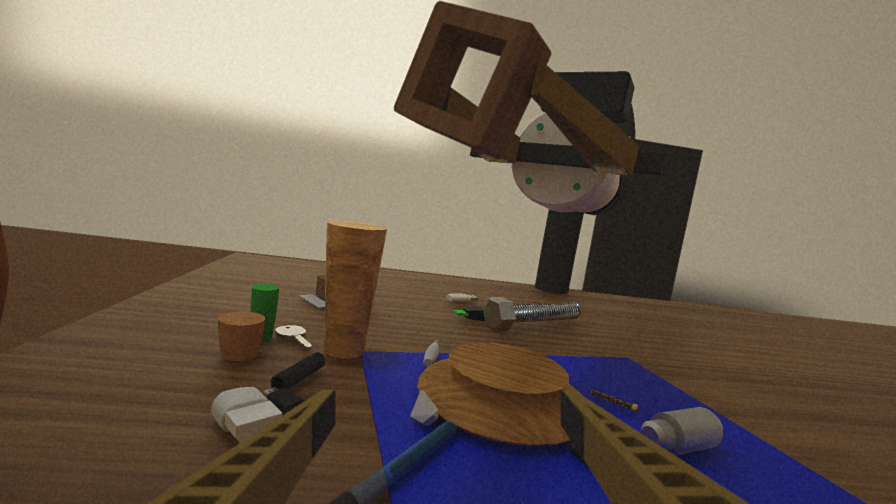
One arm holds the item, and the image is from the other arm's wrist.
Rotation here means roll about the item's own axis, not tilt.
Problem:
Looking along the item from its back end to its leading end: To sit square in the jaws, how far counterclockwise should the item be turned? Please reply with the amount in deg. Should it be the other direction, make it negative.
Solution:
-16

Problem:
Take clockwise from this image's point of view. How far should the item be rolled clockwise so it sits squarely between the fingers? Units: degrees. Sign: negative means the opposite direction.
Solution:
-16

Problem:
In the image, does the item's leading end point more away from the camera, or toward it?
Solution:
toward
